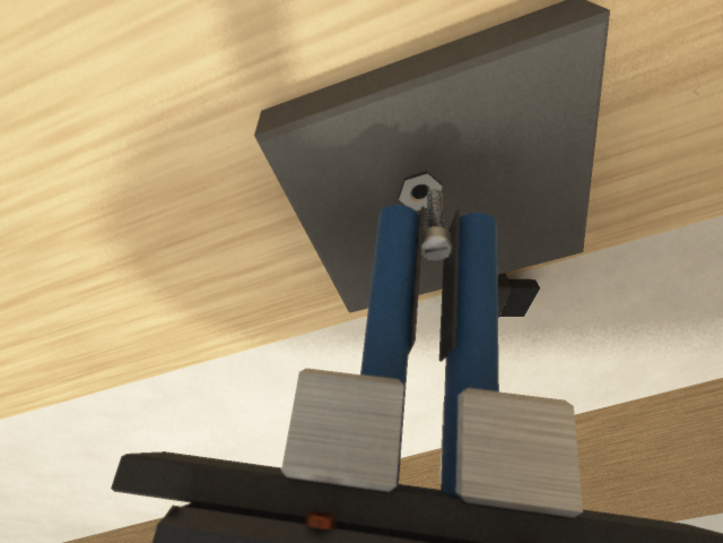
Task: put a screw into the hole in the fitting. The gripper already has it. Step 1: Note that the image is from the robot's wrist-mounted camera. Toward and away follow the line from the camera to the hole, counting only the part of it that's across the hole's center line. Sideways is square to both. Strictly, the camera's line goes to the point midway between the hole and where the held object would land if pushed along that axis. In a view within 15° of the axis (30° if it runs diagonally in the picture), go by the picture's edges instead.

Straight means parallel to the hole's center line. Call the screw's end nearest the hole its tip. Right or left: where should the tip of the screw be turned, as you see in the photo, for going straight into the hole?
left
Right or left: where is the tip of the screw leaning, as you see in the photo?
right
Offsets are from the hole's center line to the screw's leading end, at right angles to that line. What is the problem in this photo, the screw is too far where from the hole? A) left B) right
B
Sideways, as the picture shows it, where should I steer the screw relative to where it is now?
Further left
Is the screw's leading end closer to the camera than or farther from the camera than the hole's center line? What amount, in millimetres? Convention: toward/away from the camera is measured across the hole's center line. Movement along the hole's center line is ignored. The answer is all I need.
closer, 7.8 mm
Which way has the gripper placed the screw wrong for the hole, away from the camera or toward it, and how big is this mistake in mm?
Toward the camera, 7.8 mm.
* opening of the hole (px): (420, 193)
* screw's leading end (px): (434, 194)
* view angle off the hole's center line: 35°
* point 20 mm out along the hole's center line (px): (433, 234)
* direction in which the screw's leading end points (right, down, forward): [0.12, -0.71, 0.69]
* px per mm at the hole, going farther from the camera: 2.7
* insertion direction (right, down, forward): [-0.07, -0.69, 0.72]
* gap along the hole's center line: 14.0 mm
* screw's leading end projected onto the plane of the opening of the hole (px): (424, 167)
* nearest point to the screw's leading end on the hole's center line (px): (429, 220)
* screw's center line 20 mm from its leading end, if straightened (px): (452, 242)
